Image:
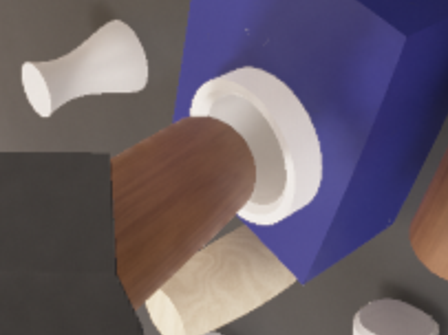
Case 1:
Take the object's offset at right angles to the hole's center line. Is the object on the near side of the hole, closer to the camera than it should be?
Yes

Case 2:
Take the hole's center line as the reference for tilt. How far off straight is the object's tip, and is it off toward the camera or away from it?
31°, away from the camera

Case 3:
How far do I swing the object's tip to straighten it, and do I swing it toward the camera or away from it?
31°, toward the camera
